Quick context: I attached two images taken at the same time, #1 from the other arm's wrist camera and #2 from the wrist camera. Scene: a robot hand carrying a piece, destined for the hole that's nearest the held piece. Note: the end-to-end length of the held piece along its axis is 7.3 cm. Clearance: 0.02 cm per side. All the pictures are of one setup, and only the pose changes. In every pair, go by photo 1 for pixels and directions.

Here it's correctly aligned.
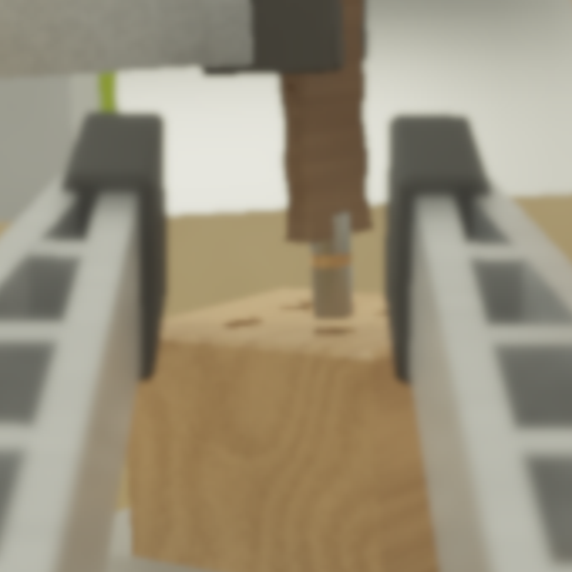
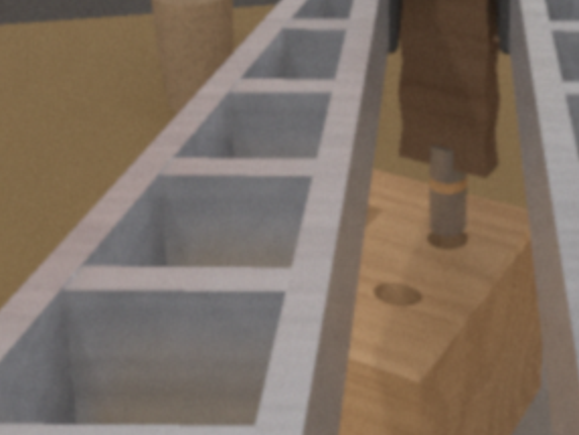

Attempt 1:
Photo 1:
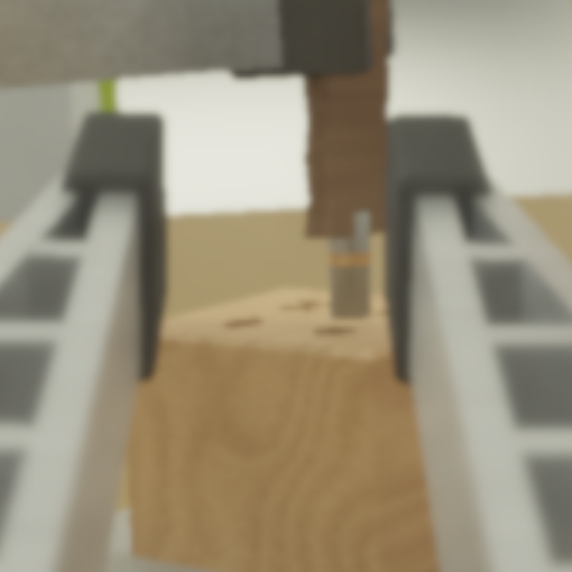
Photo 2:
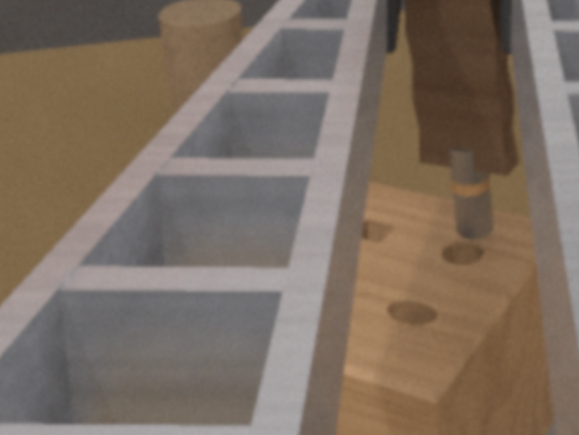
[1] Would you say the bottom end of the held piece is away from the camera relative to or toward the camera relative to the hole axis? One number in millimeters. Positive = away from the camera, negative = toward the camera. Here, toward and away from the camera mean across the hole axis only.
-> -2
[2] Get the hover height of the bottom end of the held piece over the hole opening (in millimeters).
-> 2 mm

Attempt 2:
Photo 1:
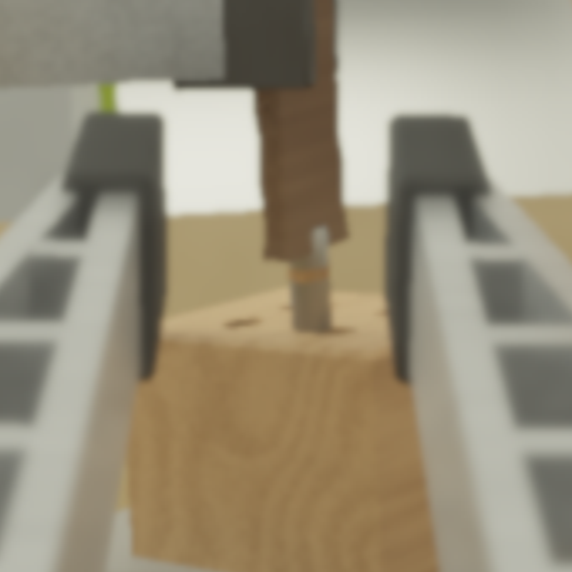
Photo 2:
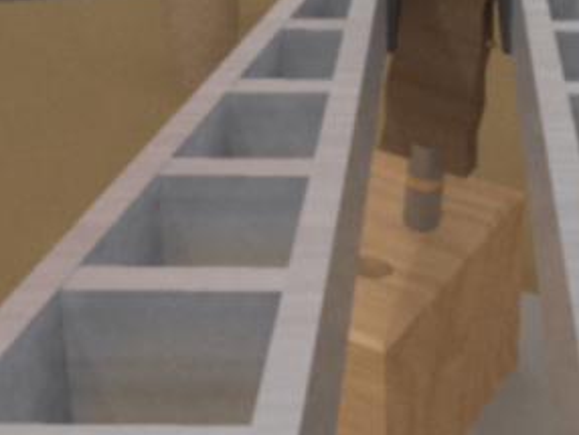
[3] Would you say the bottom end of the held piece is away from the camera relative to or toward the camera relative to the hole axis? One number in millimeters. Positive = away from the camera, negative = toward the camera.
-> +1
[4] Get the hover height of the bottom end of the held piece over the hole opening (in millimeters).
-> 0 mm

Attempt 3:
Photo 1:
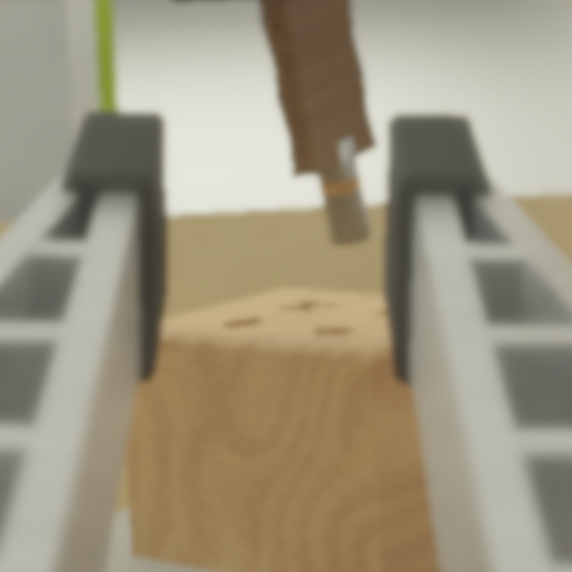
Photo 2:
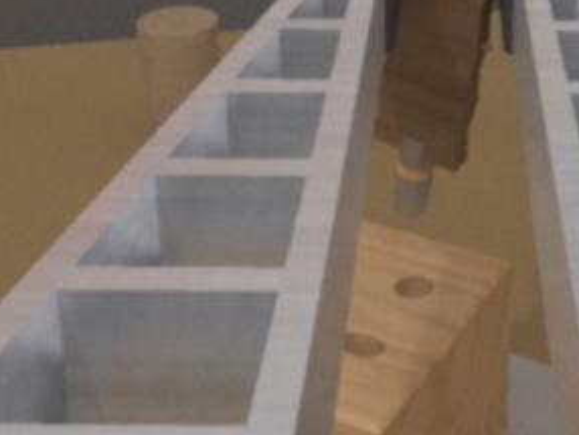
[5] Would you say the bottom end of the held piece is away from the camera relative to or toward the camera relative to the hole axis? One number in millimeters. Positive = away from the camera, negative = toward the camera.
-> 0
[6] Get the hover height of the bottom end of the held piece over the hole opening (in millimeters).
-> 12 mm
